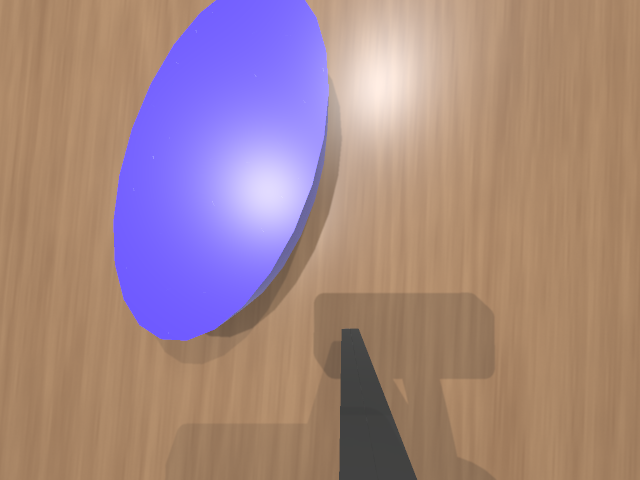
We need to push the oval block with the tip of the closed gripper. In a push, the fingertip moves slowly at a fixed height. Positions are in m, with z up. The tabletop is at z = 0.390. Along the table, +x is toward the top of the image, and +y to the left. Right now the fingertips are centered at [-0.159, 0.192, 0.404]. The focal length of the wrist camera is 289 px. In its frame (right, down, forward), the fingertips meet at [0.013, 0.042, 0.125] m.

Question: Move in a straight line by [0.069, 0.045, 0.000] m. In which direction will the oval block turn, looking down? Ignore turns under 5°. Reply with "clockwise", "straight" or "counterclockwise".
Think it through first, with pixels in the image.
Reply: The push goes from [349, 337] to [246, 180].
In the image, it goes mostly up.
The center of mass is at [234, 168].
The push's line passes through the center of mass.
Pushing up, through the center of mass, slides it with almost no turn.
Answer: straight

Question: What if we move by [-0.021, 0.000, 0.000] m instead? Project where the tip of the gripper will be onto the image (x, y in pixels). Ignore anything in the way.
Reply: [349, 387]
